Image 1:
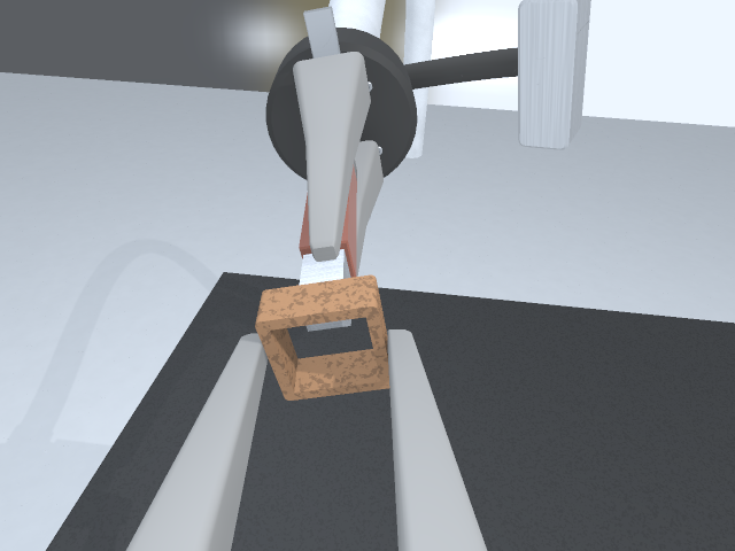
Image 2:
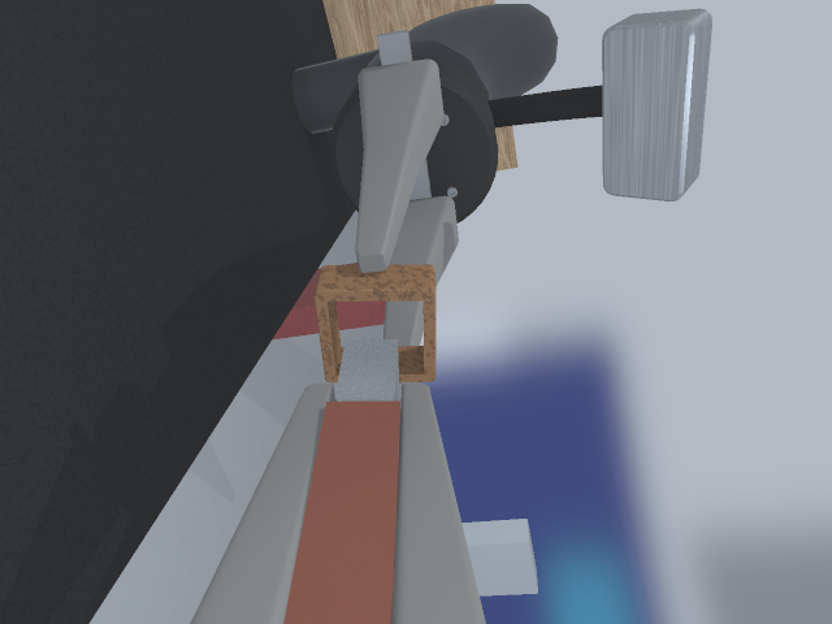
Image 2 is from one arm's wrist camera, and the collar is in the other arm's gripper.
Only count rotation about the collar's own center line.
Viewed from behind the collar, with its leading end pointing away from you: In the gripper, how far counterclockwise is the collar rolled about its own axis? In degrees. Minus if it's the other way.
8
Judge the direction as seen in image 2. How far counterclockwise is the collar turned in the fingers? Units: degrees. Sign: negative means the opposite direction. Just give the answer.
-8
